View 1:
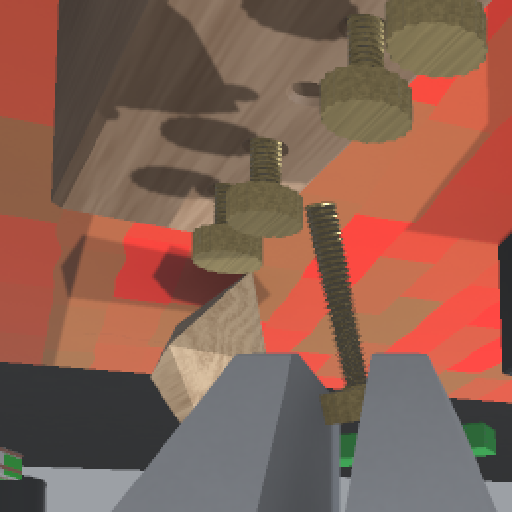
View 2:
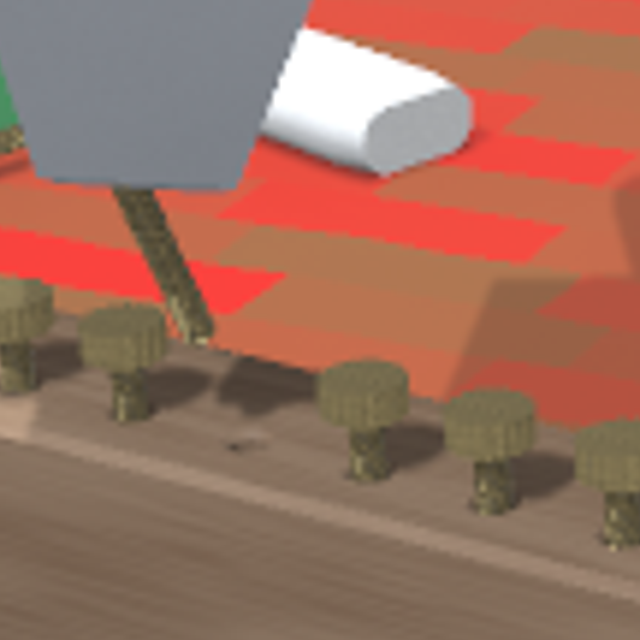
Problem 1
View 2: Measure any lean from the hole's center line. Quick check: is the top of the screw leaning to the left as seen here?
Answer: Yes.
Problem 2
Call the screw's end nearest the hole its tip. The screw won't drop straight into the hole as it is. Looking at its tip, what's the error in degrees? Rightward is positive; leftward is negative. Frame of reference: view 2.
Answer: +17°
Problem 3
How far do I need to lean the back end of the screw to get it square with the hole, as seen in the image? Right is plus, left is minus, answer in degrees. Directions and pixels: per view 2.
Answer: 17°
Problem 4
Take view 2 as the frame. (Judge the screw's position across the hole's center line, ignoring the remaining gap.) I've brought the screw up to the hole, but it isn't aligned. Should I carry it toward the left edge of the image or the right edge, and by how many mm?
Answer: The right edge, 2.9 mm
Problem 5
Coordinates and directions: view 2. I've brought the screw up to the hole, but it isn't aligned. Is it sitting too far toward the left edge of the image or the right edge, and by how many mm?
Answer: The left edge, 2.9 mm
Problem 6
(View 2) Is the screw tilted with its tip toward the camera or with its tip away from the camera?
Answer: It's tilted 6° with its tip away from the camera.
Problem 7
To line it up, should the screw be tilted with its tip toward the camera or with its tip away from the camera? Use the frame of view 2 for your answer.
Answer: Tilt it 6° with its tip toward the camera.
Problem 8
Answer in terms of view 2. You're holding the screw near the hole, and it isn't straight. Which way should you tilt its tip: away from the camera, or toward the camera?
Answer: toward
